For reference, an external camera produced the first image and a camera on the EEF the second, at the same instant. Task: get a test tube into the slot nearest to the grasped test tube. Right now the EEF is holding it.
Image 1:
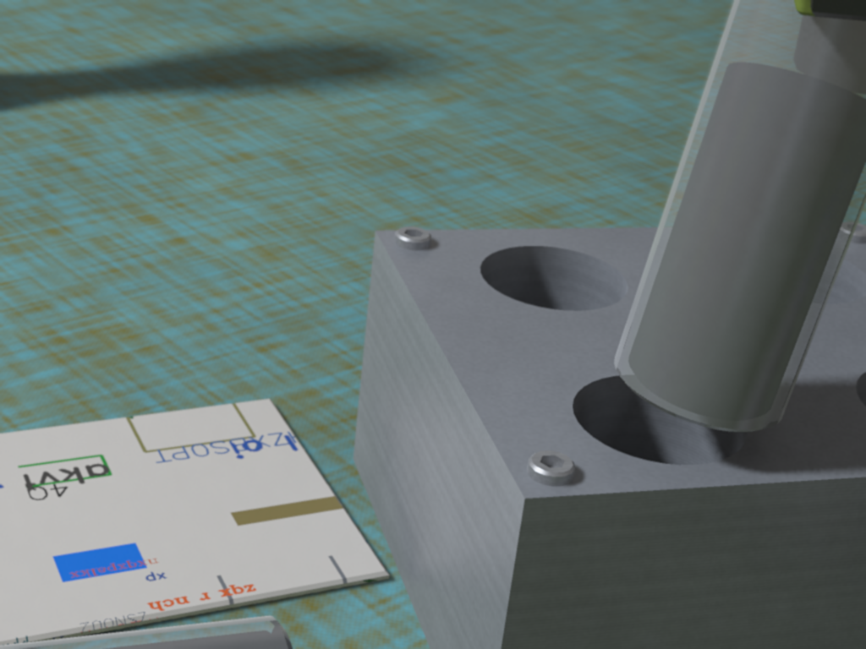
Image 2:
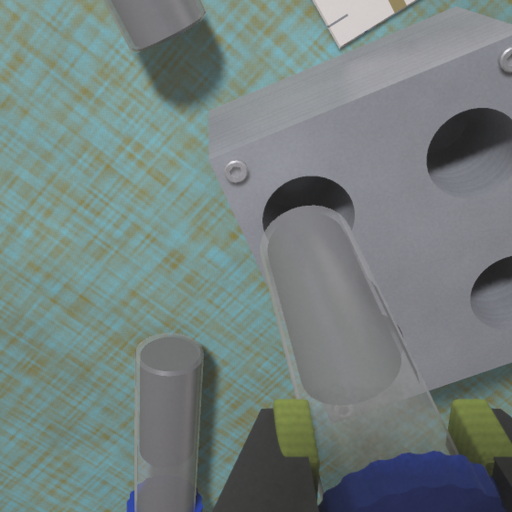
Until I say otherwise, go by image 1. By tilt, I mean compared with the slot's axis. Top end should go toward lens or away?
toward
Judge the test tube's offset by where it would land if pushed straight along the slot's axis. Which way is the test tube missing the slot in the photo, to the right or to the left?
It's missing it to the right.
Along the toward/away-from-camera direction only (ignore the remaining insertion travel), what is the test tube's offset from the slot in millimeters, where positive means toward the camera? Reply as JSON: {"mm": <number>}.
{"mm": 1.1}
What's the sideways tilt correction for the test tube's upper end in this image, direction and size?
Left, 7°
